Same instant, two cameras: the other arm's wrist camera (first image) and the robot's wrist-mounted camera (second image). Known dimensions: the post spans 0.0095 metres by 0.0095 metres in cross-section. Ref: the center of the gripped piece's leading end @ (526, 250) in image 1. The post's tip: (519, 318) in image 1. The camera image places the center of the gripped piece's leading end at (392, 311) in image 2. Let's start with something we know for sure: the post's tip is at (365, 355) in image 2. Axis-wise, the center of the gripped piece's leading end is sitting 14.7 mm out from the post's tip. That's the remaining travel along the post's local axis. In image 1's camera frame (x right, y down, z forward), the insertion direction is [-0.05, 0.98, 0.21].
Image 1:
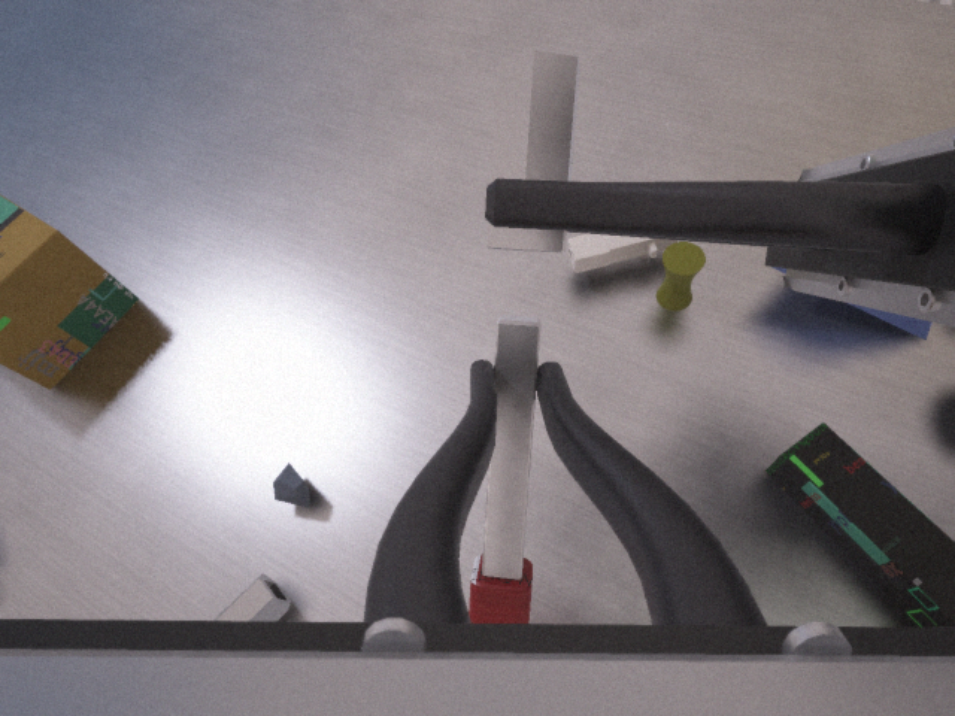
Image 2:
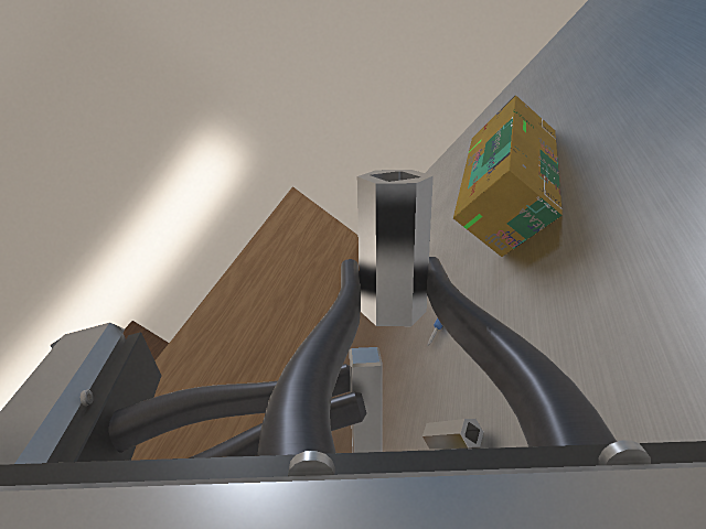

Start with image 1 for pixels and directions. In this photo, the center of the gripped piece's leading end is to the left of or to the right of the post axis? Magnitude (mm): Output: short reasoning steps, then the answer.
Leading end at (526, 250), post at (519, 318)
Gap along the axis ≈ 14.7 mm
Pushed straight on, it lands at (522, 313)
Its miss has a component of 2.5 px to the right
Scale that way ≈ 4.4 px/mm
Offset = 2.5 / 4.4 = 0.6 mm
Final answer: Right, 0.6 mm

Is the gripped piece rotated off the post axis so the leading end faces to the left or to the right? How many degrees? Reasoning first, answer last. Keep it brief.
Leading end at (526, 250)
30 mm back along its center line: (536, 111)
If it were straight, that would be at (536, 111)
The difference has a component of 0.0 px to the left
At about 4.58 px/mm, that's 0.0 / 4.58 = 0.0 mm
Its tail end leans asin(0.0 / 30) = 0° that way
Final answer: 0°

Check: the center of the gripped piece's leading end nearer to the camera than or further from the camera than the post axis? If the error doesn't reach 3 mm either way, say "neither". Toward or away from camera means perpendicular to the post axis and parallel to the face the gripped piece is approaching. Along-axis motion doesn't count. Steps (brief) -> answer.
Image 1: leading end at (526, 250), post at (519, 318)
Image 2: leading end at (392, 311), post at (365, 355)
Let g be the gap along the axis, d the offset away from image 1's camera, and s the offset to the right in image 1
s ≈ 0.6 mm
In image 1 it looks 15.7 mm out along the axis: 0.99 g + 0.14 d = 15.7
In image 2 it looks 8.2 mm across the axis (right is positive): 0.99 d + 0.1 s = 8.2
Solving: g = 14.7 mm, d = 8.2 mm
Final answer: Further

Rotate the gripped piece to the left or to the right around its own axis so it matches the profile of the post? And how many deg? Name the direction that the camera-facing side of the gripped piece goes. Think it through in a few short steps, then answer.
Across its leading end, its midline runs from (489, 248) to (562, 251)
Matched to the post, that would run from (487, 247) to (566, 252)
So it's rolled about 24° to the right
Final answer: Left, 24°
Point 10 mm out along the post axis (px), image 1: (522, 272)
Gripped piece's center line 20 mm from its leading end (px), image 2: (393, 247)
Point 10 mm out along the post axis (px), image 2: (364, 326)
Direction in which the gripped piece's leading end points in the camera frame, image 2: [0.02, 0.92, 0.39]
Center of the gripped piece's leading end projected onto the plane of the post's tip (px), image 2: (392, 354)
